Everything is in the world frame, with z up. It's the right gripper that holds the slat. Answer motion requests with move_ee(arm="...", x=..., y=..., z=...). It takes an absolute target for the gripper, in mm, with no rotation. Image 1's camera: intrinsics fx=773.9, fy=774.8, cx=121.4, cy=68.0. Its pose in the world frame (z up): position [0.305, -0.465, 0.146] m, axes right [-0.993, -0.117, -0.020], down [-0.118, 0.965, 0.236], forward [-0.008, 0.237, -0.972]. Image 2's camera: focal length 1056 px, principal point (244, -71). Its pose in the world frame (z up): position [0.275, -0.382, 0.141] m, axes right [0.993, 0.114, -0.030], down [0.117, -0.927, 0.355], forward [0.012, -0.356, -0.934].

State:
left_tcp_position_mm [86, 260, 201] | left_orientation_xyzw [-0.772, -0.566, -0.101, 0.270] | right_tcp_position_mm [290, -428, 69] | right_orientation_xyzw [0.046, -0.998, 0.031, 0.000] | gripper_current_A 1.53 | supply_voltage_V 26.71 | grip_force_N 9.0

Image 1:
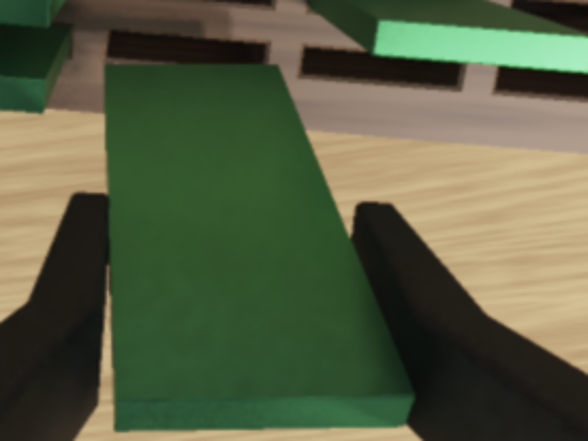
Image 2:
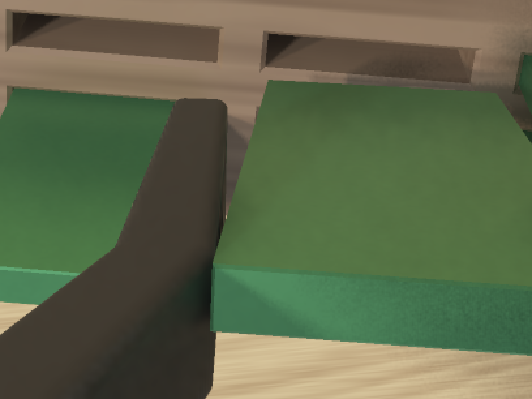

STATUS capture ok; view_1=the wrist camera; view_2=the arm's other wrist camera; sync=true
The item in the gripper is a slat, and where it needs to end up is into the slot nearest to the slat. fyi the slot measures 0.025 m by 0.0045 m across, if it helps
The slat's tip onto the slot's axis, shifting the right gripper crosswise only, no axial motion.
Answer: move_ee(arm="right", x=290, y=-429, z=69)
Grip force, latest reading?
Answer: 9.0 N
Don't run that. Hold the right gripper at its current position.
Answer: move_ee(arm="right", x=290, y=-428, z=69)
